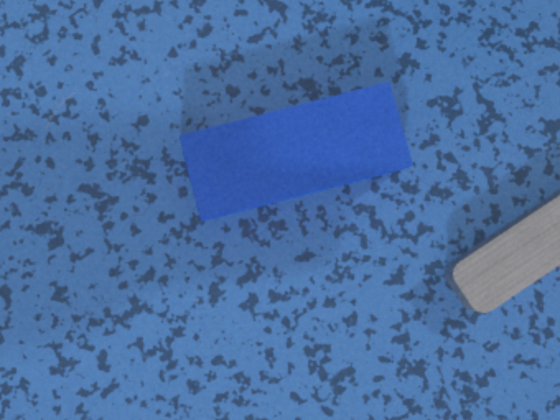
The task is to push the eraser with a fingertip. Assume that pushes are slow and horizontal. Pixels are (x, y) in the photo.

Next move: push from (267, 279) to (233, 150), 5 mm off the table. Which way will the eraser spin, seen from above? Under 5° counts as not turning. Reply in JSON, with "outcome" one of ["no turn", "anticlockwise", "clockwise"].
{"outcome": "clockwise"}
